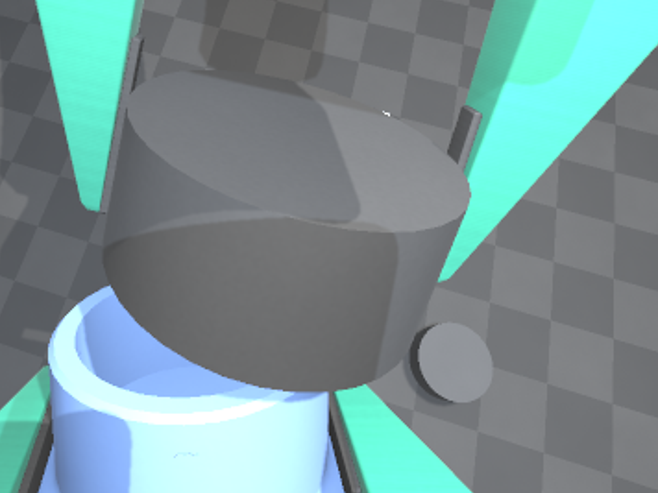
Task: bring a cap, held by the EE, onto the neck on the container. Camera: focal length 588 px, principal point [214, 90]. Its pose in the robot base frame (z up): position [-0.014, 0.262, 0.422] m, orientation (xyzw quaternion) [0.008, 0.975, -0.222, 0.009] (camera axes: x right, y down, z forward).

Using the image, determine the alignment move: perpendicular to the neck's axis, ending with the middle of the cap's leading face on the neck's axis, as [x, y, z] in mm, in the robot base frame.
[10.2, -0.6, -1.0]
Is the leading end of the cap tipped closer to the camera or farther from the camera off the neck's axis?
farther
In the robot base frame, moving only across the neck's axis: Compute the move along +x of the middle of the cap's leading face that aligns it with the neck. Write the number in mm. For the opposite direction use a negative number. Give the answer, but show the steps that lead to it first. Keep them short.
Move right ≈ -10.2 mm, along [-1.00, 0.00, -0.01]
Move farther from the camera ≈ 1.2 mm, along [0.01, -0.55, -0.83]
x: -10.2 × -1.0 + 1.2 × 0.01 = 10.2 mm
Answer: 10.2
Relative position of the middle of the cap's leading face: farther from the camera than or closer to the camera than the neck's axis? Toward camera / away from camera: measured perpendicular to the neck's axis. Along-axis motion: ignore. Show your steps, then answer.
Leading end at [258, 264], neck at [189, 324]
Gap along the axis ≈ 9.8 mm
Pushed straight on, it lands at [259, 327]
Its miss has a component of 4.4 px closer to the camera
Scale that way ≈ 3.62 px/mm
Offset = 4.4 / 3.62 = 1.2 mm
Answer: closer
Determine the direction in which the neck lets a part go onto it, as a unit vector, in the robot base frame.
[0.00, 0.83, -0.55]
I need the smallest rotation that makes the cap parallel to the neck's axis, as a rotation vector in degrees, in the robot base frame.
[12, 7, 11]
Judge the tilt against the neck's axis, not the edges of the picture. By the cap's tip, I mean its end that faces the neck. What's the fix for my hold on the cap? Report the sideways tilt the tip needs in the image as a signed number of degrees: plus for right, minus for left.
13°
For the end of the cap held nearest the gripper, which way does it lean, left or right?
right
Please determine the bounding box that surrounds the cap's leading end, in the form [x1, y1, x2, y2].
[102, 183, 413, 393]
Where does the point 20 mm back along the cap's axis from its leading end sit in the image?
[293, 140]
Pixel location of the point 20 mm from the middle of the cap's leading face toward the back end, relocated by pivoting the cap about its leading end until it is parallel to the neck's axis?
[256, 127]
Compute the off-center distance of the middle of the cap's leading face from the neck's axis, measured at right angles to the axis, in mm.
10.3 mm
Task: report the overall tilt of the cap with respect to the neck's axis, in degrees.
18°
